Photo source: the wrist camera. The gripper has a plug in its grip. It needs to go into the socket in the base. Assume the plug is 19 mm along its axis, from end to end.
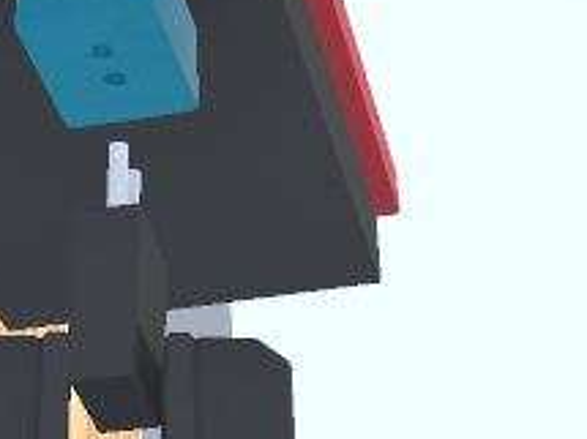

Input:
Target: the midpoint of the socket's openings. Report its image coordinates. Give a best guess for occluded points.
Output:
[108, 67]
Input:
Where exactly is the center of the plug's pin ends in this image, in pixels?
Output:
[125, 160]
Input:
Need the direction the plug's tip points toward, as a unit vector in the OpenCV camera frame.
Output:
[0.00, -0.74, 0.68]
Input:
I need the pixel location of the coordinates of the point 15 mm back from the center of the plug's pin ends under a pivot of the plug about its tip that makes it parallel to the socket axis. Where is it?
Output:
[120, 352]
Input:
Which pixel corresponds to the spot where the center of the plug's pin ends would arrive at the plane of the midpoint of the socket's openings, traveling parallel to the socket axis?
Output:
[127, 64]
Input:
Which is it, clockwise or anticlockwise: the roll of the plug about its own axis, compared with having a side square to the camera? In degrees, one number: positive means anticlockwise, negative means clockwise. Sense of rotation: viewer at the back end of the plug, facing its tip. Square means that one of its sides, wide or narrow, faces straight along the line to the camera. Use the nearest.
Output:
+15
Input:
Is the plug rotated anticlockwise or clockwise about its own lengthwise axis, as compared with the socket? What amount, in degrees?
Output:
Clockwise, 2°
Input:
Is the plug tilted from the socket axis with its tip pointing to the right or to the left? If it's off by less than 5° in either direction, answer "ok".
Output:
ok
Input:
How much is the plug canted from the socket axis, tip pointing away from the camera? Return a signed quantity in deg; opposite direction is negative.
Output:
0
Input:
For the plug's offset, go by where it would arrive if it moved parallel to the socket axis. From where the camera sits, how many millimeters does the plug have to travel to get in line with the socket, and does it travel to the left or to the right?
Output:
1.4 mm, to the left
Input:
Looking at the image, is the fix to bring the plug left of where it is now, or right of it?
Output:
The fix is to bring it left.
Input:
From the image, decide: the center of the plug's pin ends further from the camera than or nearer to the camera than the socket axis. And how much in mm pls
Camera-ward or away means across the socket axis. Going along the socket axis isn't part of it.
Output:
Nearer, 0.4 mm
